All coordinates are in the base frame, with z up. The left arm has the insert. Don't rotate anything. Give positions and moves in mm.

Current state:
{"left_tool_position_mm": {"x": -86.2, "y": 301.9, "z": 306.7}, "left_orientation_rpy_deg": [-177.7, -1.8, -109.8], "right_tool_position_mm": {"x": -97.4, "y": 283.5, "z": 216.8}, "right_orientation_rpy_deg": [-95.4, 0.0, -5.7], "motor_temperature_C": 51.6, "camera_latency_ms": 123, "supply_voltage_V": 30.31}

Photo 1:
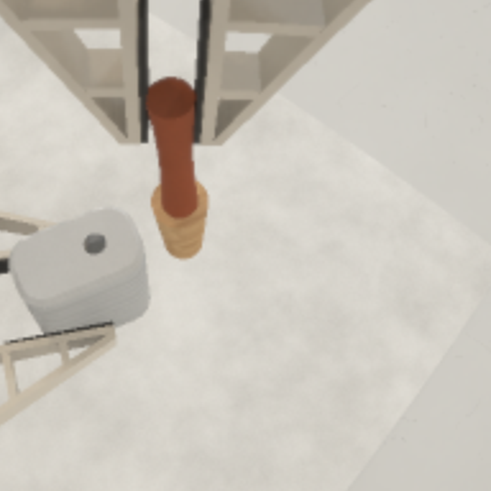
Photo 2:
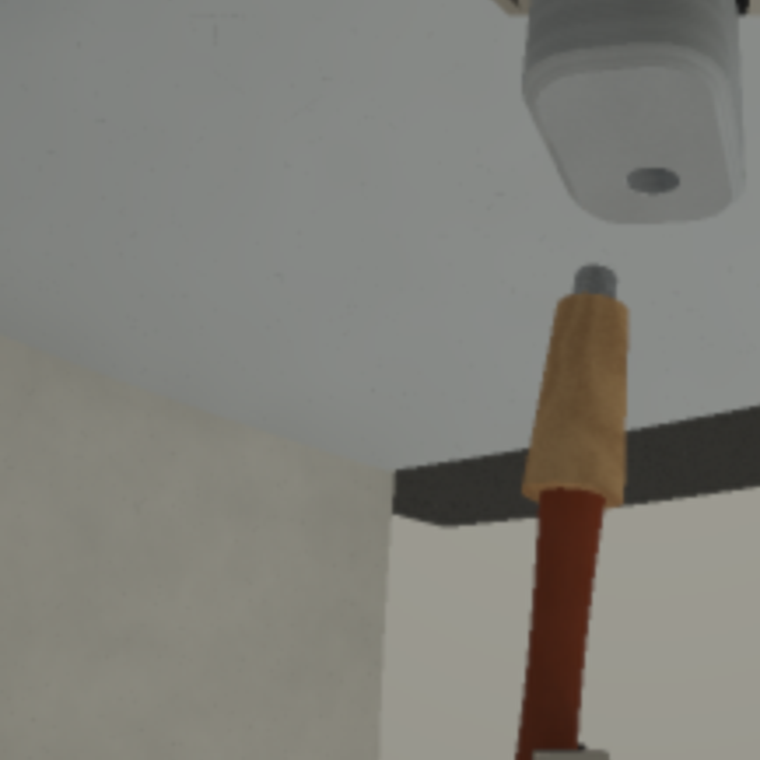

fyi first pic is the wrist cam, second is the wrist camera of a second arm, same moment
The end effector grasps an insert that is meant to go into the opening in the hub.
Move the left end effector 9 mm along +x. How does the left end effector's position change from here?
{"x": 9.0, "y": 0.0, "z": 0.0}
